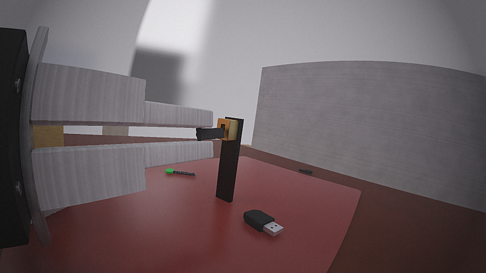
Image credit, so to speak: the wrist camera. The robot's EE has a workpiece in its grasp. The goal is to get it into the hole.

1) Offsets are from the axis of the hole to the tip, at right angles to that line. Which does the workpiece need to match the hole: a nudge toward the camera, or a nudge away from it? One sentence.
It needs a nudge away from the camera.
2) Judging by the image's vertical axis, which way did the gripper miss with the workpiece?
Down
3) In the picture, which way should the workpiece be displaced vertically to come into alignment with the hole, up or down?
Up
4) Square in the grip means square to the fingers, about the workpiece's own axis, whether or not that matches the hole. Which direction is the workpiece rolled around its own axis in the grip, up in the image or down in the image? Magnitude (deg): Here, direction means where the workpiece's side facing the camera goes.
Hard to tell from this view: probably between 20.0 degrees up and 12.0 degrees down. A closer look or another angle would help.
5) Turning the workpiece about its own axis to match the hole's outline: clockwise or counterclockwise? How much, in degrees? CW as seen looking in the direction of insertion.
Unclear from this view: somewhere between 22.0 degrees clockwise and 9.0 degrees counterclockwise. I'd look again from closer, or from another side.
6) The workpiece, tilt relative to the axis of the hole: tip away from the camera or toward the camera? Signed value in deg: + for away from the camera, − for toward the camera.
-3.0
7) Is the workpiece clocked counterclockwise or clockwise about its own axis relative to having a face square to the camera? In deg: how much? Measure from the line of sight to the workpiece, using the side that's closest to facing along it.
Hard to tell from this view: somewhere between 13.0 degrees clockwise and 19.0 degrees counterclockwise. A closer look or another angle would help.
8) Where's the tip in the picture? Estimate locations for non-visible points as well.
[222, 133]
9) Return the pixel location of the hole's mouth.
[222, 129]
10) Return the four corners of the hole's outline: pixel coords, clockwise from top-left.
[221, 123], [225, 124], [223, 134], [219, 133]
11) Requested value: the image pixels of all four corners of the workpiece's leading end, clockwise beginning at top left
[219, 128], [223, 127], [224, 137], [221, 138]
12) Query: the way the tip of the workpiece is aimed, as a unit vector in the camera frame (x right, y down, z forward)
[0.59, -0.06, 0.81]
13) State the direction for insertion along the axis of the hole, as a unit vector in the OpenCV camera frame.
[0.54, -0.01, 0.84]
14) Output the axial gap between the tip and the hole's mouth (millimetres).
3.4 mm
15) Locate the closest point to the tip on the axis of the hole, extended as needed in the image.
[220, 129]
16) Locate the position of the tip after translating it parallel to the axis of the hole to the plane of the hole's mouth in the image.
[224, 133]
